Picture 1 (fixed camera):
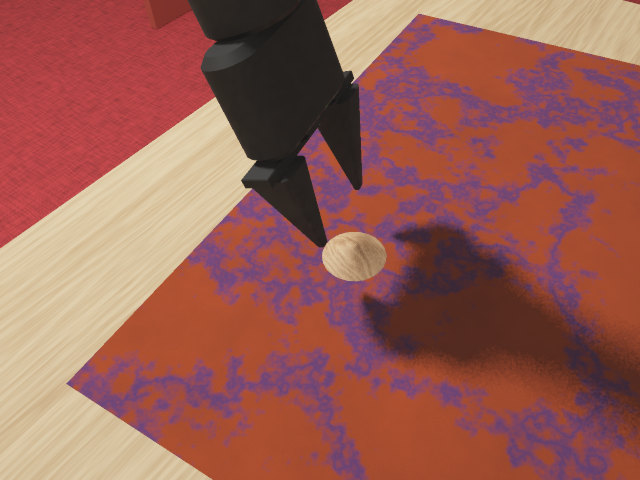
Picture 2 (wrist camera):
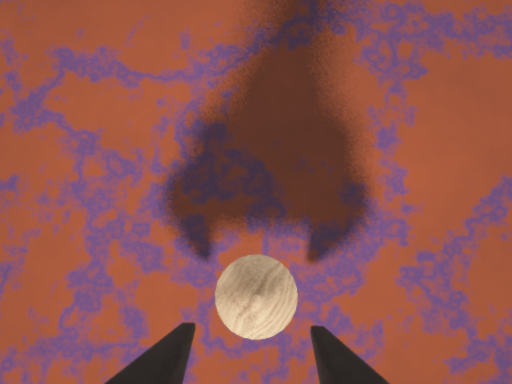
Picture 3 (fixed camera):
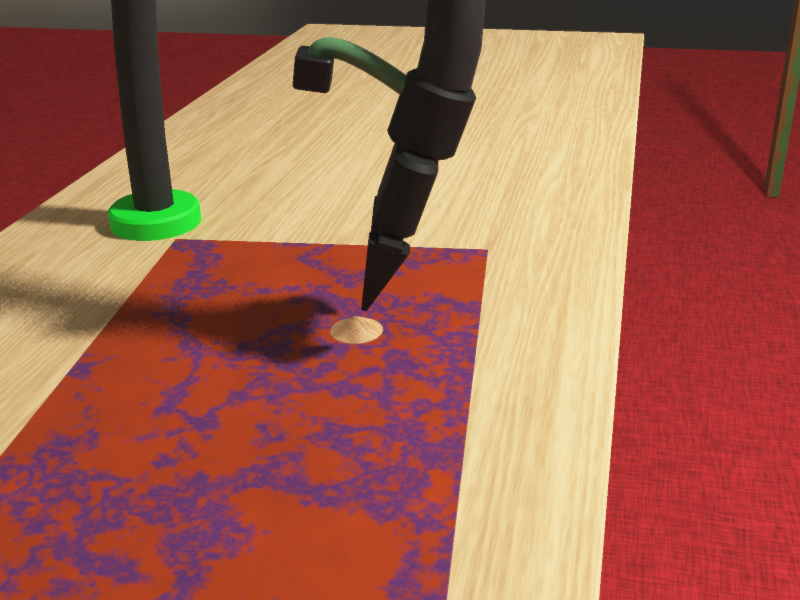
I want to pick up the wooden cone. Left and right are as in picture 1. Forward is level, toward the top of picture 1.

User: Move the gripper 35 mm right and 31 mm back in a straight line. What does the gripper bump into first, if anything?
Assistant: Nothing
